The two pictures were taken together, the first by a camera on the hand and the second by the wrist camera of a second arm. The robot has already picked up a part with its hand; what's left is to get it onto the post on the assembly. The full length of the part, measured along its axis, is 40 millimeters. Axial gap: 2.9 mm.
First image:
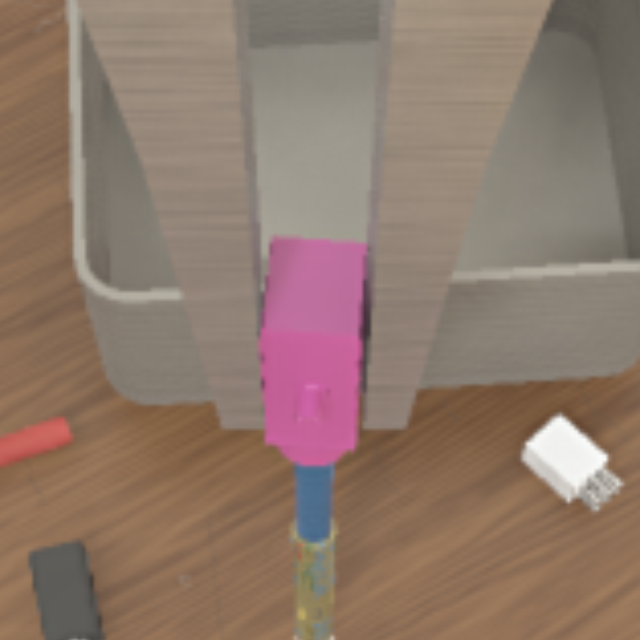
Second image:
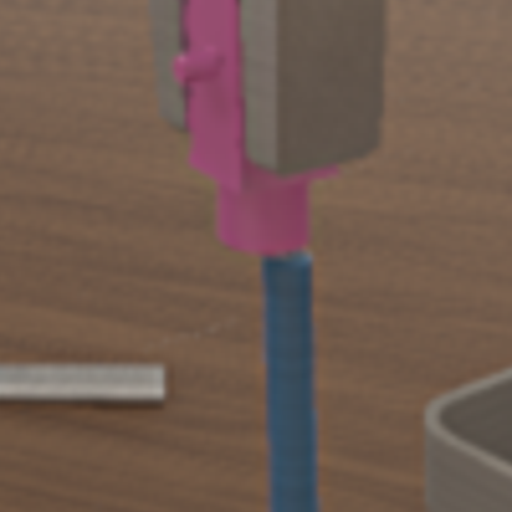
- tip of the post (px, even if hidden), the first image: (313, 421)
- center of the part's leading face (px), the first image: (313, 432)
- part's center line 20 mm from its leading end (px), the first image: (314, 365)
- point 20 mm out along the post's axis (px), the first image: (313, 356)
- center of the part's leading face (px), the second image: (264, 238)
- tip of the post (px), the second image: (286, 252)
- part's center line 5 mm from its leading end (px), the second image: (263, 202)
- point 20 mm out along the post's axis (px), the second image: (282, 111)
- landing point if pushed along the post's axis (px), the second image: (264, 258)
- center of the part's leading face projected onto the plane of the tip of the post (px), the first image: (313, 441)
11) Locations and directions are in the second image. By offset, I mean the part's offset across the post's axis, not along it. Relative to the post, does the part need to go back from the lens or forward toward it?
Back from the lens, 2 mm.
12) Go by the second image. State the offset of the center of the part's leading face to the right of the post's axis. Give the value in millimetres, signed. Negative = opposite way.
-3
